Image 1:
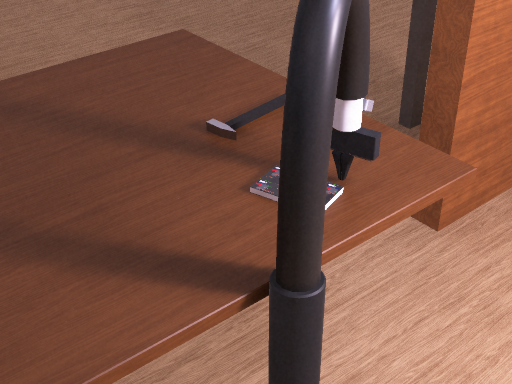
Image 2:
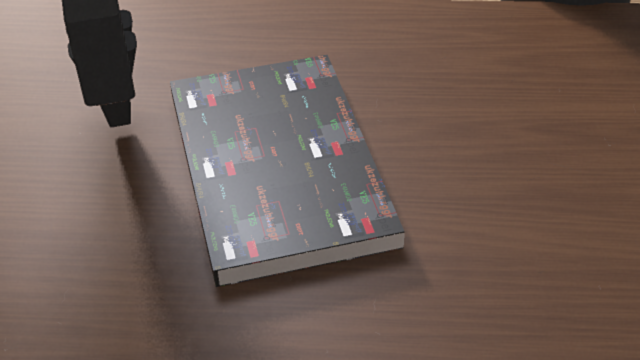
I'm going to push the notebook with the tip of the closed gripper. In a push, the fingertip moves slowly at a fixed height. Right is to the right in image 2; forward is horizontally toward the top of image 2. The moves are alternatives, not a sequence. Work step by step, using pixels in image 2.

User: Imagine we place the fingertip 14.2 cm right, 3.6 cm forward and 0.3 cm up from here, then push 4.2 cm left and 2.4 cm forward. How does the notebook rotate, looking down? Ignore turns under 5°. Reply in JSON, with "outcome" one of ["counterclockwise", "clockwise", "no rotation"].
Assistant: Center of mass: (277, 158)
Path: (363, 76) to (294, 52)
Looking along the push, its line passes 8.5 cm right of the center of mass.
Pushing on the right turns it counterclockwise.
Answer: {"outcome": "counterclockwise"}

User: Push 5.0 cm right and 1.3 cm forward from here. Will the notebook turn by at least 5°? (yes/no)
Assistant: Center of mass: (277, 158)
Path: (119, 121) to (208, 105)
Looking along the push, its line passes 5.5 cm left of the center of mass.
Pushing on the left turns it clockwise.
Answer: yes

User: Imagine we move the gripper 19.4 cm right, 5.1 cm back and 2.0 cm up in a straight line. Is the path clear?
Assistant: Path of the gripper's tip: (119, 121) to (470, 151)
Height above the table: 0.6 cm to 2.6 cm
After 3.1 cm, a finger hits the notebook at (179, 117).
Answer: No.

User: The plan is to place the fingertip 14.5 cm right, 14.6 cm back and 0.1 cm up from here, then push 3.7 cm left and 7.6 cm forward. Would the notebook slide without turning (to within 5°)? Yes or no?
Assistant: Center of mass: (277, 158)
Path: (383, 323) to (305, 206)
Looking along the push, its line passes 0.2 cm left of the center of mass.
That leaves almost no lever to turn it.
Answer: Yes

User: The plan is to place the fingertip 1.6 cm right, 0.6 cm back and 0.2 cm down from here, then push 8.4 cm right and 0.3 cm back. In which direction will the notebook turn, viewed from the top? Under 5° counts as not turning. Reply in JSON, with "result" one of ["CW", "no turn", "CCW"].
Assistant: Center of mass: (277, 158)
Path: (146, 130) to (293, 131)
Looking along the push, its line passes 2.5 cm left of the center of mass.
Pushing on the left turns it clockwise.
Answer: {"result": "CW"}
